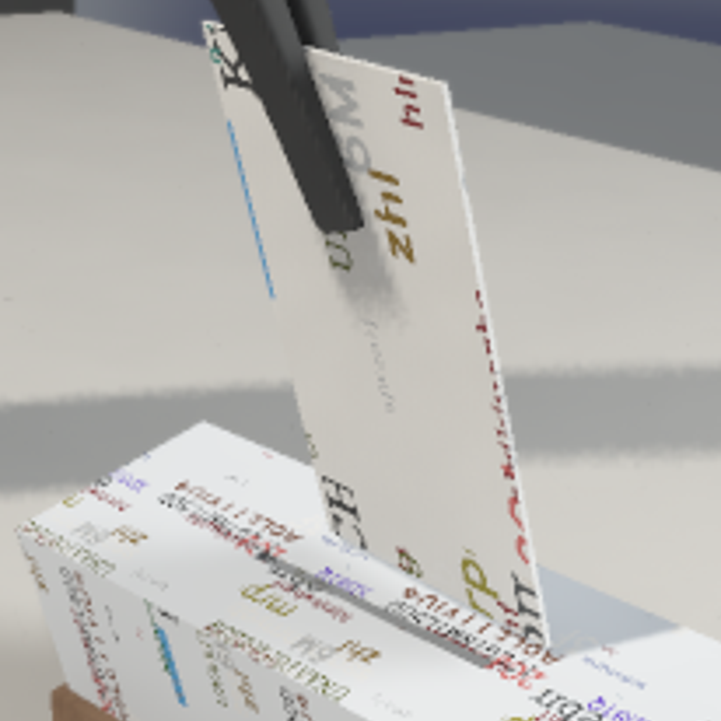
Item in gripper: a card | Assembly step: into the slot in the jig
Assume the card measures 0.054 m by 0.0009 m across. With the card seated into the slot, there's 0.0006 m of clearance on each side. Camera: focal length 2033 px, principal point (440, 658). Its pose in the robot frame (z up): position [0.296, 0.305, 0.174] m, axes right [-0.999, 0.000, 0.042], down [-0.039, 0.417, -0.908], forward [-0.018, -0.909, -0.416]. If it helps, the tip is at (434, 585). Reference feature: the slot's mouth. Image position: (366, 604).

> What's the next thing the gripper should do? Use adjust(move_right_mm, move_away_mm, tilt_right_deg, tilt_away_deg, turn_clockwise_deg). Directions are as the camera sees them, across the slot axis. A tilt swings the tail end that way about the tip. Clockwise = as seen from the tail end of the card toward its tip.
adjust(-10.9, 1.8, 1, 0, -4)
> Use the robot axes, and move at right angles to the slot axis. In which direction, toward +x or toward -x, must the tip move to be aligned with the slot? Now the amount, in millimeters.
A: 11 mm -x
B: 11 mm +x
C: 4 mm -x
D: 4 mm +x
B
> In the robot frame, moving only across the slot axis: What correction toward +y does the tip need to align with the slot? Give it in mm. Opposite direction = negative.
-1
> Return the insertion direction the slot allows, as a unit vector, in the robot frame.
[-0.21, -0.19, -0.96]
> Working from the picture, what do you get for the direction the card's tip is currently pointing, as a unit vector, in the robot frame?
[-0.22, -0.19, -0.96]
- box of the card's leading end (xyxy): [334, 532, 544, 645]
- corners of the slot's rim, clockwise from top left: (254, 555), (264, 549), (492, 659), (482, 666)
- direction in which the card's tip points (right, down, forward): [0.18, 0.80, 0.58]
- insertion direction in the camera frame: [0.17, 0.80, 0.58]
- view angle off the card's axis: 57°
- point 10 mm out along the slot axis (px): (354, 551)
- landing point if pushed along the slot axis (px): (436, 596)
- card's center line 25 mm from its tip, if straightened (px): (405, 447)
